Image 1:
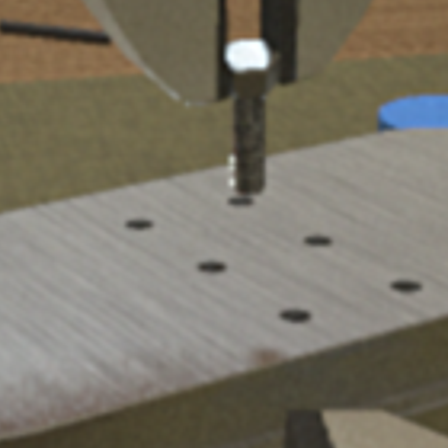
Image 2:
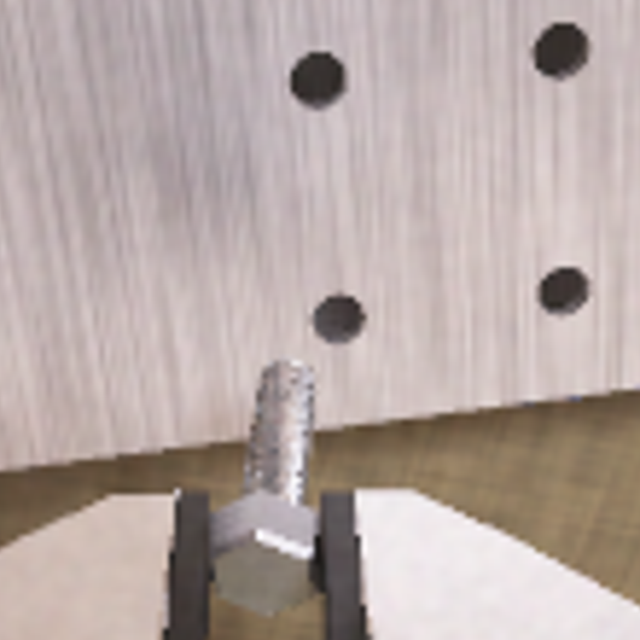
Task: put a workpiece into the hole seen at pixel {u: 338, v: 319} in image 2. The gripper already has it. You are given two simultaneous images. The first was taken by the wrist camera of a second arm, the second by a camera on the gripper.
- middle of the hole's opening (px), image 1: (295, 315)
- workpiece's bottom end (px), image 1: (249, 187)
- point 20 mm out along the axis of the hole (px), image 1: (301, 194)
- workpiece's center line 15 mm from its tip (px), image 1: (248, 103)
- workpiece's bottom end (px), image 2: (288, 380)
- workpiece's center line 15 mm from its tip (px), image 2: (272, 503)
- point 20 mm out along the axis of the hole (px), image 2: (368, 411)
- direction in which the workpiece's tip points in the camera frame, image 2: [0.08, -0.66, 0.75]
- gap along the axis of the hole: 21.1 mm
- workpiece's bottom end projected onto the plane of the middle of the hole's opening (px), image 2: (266, 286)
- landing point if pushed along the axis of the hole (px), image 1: (244, 315)
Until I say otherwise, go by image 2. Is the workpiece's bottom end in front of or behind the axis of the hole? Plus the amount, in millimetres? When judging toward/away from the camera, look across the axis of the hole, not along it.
5.3 mm in front
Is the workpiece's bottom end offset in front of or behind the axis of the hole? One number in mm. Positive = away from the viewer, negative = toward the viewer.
-5.3
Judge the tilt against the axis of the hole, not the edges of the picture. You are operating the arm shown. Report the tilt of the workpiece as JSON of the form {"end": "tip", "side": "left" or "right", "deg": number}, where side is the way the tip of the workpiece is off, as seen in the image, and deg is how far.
{"end": "tip", "side": "right", "deg": 13.1}
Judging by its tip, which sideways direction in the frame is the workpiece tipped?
Right
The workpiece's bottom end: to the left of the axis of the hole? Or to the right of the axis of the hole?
left
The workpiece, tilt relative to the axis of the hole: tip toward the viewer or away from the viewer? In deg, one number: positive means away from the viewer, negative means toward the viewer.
-10.3
